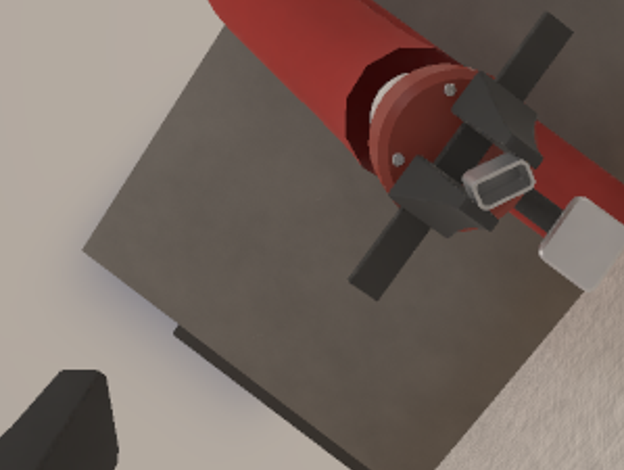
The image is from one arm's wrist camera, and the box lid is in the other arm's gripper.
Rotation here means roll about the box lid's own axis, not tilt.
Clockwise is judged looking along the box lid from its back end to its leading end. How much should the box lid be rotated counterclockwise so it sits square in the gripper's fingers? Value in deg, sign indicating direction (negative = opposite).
-30

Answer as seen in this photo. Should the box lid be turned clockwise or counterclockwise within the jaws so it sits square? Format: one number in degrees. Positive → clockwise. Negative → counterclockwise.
-30
